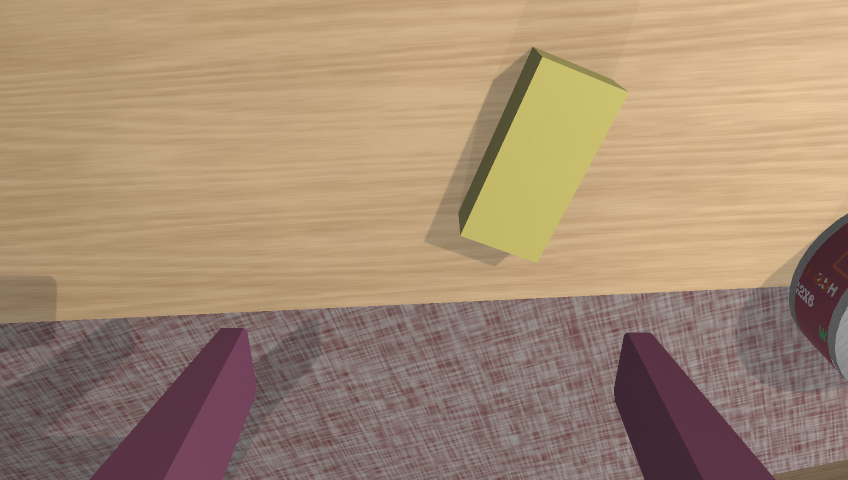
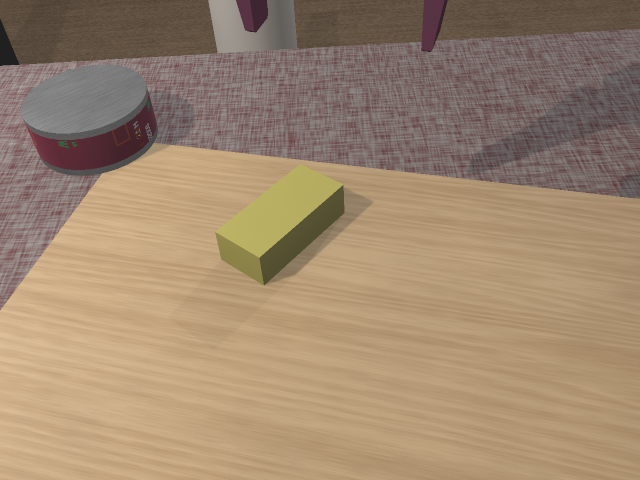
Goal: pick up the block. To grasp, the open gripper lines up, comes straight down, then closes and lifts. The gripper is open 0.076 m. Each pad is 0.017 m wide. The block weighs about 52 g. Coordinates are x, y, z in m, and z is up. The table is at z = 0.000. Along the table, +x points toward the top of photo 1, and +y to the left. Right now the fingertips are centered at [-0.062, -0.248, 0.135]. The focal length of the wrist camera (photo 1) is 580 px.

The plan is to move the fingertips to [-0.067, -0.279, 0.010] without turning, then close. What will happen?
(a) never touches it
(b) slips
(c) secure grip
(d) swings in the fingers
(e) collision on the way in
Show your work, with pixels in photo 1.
Open fingertips: [416, 171] and [606, 172]
Their height above the table: 0.010 m
Way in: clear.
The fingers overlap it by 0.013 m from their tips.
Width at the pads: 0.042 m
Once gripped, the pads press on it about 10° from head-on.
Weight: about 52 g
Center of mass: [535, 158], 0.007 m horizontally from the middle of where it's gripped
The pads can hold that.
Answer: c

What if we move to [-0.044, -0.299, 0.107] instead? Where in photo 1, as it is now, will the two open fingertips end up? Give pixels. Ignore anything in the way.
[490, 224] and [816, 226]

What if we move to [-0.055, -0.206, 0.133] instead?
[46, 324] and [413, 328]
